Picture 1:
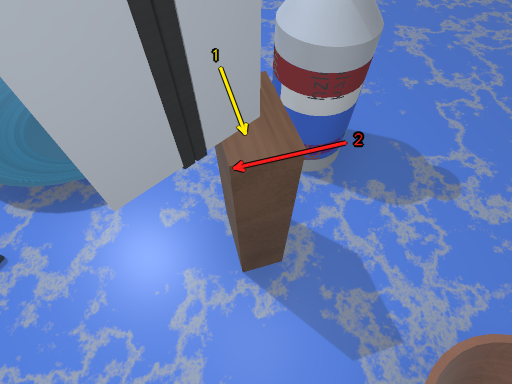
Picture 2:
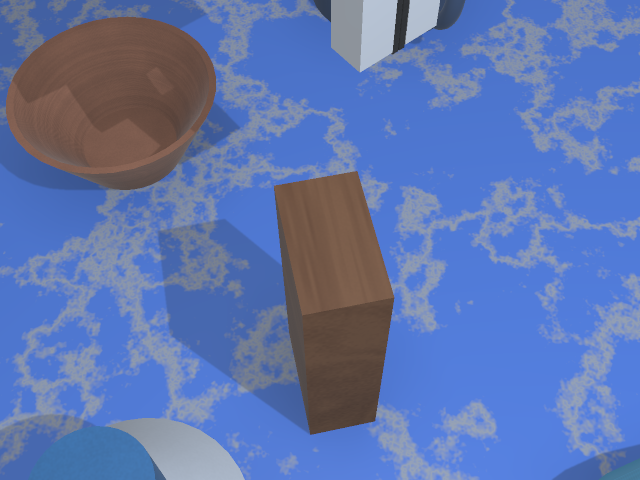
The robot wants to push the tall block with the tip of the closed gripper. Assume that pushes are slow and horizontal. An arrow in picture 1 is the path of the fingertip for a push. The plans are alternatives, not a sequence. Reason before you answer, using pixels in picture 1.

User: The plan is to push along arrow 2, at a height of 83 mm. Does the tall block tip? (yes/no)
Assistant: Center of mass: (251, 192)
Path: (345, 142) to (234, 168)
The push is 83 mm up, and the edge of the base is 14 mm past the center of mass.
Tipping takes table friction over about 0.2, and most tables have more.
Answer: yes

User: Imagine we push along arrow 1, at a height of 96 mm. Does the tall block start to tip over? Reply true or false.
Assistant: Center of mass: (251, 192)
Path: (220, 68) to (245, 133)
The push is 96 mm up, and the edge of the base is 24 mm past the center of mass.
Tipping takes table friction over about 0.2, and most tables have more.
Answer: true
